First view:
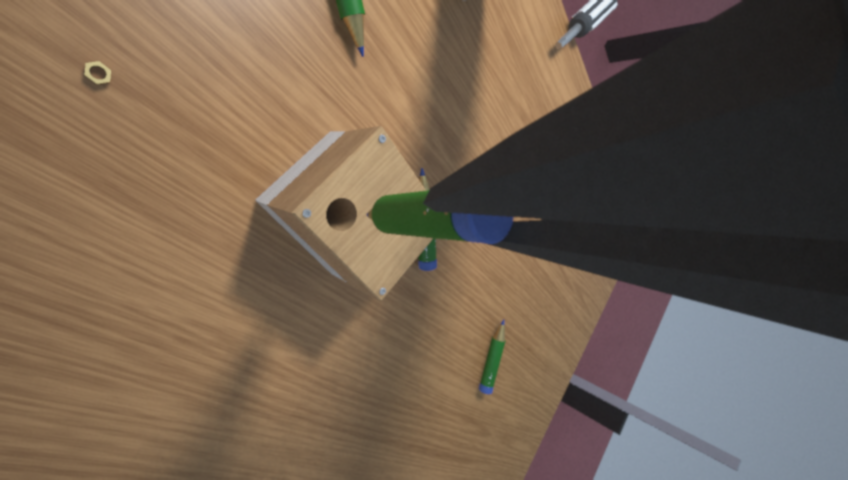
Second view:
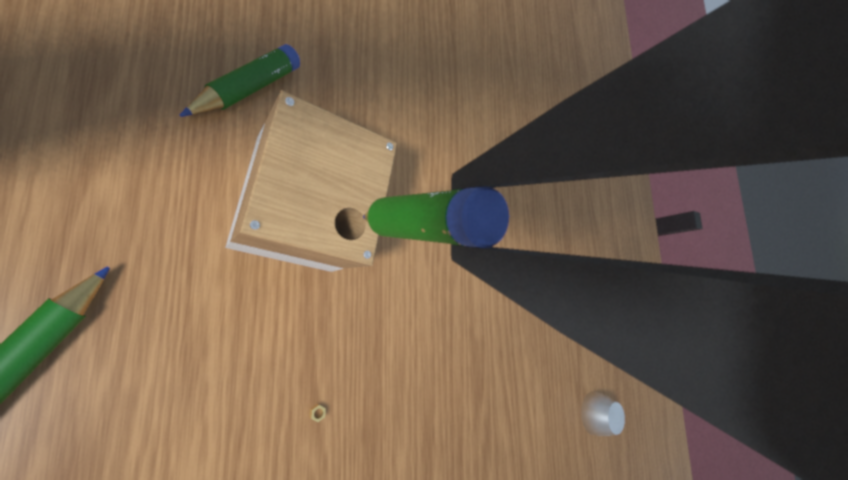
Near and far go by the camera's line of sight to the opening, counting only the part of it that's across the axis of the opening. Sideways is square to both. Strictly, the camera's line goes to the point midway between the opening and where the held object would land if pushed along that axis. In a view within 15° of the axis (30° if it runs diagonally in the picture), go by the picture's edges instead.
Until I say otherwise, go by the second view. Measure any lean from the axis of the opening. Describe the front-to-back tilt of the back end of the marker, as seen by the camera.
Leaning toward the camera
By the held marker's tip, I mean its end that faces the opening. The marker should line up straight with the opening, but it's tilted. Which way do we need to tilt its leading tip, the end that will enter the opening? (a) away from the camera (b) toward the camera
b
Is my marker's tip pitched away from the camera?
Yes.
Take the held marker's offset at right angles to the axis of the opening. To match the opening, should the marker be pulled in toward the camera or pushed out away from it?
Pushed out
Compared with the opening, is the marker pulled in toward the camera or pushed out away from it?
Pulled in
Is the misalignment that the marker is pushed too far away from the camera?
No
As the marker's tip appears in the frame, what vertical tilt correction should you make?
Tip tilted down
